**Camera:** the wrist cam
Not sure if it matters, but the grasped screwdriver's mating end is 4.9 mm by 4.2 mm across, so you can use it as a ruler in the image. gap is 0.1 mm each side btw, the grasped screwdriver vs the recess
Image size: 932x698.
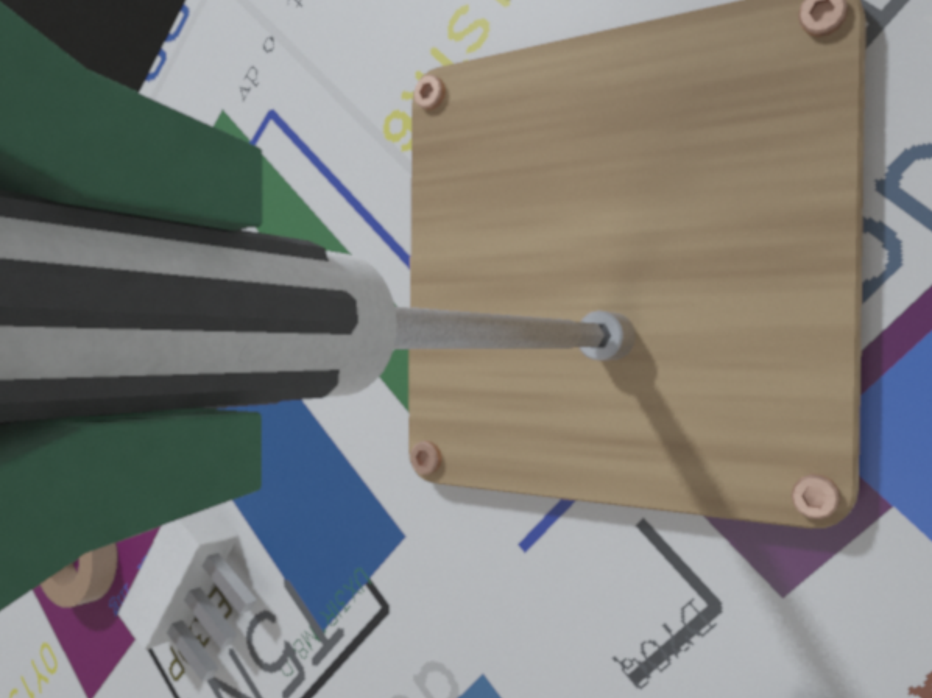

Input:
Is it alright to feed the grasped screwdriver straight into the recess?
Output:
Yes. It's lined up and straight, so push it straight in.
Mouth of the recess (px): (597, 335)
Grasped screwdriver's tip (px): (591, 335)
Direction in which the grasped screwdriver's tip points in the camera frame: [0.56, -0.01, 0.83]
